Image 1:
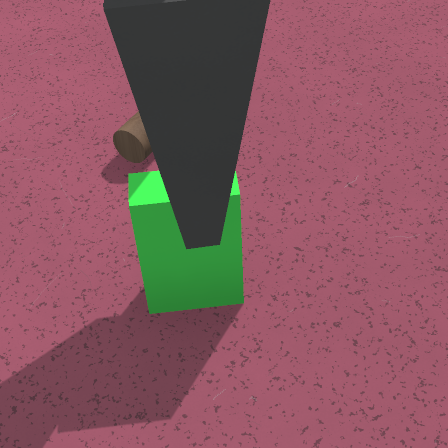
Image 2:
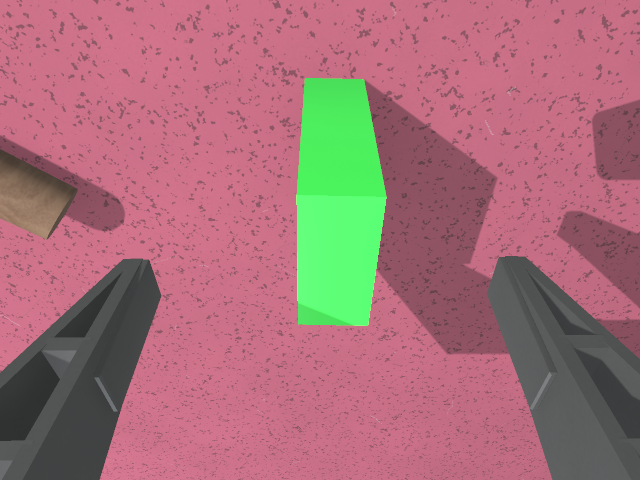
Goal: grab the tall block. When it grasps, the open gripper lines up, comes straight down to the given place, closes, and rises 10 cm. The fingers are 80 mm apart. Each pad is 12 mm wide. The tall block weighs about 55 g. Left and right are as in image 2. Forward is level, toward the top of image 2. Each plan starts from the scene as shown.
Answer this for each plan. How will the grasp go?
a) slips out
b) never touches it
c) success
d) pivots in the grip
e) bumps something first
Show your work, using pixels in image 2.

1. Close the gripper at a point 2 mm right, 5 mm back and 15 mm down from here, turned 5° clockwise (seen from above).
Open fingertips: (180, 241) and (474, 260)
Their height above the table: 60 mm
Way in: clear.
The fingers overlap it by 9 mm from their tips.
Width at the pads: 20 mm
Once gripped, the pads press on it head-on.
Weight: about 55 g
Center of mass: (333, 191), 2 mm horizontally from the middle of where it's gripped
The pads can hold that.
Answer: c

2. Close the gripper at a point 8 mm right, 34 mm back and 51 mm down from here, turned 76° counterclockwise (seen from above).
Open fingertips: (320, 313) and (378, 150)
Their height above the table: 24 mm
Way in: a finger hits the tall block at (373, 232).
Answer: e

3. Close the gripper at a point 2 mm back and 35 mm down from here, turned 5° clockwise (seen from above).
Open fingertips: (189, 189) and (454, 208)
Their height above the table: 40 mm
Way in: clear.
The fingers overlap it by 29 mm from their tips.
Width at the pads: 20 mm
Once gripped, the pads press on it head-on.
Weight: about 55 g
Center of mass: (333, 191), 1 mm horizontally from the middle of where it's gripped
The pads can hold that.
Answer: c
